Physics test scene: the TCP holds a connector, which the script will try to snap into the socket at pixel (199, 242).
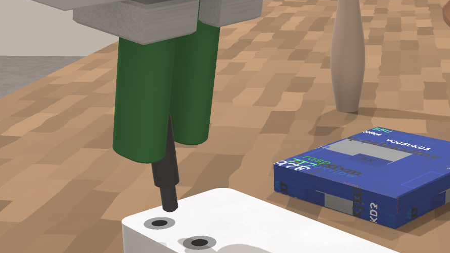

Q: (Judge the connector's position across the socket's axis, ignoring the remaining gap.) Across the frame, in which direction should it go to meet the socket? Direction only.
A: right
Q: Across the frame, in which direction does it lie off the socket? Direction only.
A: left
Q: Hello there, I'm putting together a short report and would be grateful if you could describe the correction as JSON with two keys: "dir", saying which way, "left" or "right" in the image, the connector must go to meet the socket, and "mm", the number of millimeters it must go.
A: {"dir": "right", "mm": 9.5}
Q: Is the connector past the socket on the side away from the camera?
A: Yes
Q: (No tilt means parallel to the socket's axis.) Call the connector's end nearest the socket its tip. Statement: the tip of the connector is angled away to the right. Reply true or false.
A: true
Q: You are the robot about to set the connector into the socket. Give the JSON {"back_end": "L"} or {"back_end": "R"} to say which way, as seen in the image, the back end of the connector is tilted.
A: {"back_end": "L"}
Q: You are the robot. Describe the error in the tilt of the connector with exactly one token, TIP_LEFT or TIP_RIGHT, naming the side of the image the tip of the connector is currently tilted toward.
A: TIP_RIGHT
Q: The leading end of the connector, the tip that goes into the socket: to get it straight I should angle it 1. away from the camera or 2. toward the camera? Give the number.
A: 2
